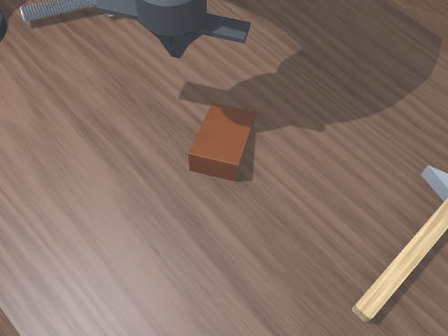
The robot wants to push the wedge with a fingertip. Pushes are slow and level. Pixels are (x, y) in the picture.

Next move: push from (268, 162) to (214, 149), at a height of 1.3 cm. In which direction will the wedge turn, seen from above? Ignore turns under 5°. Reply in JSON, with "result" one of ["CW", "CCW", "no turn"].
{"result": "CW"}
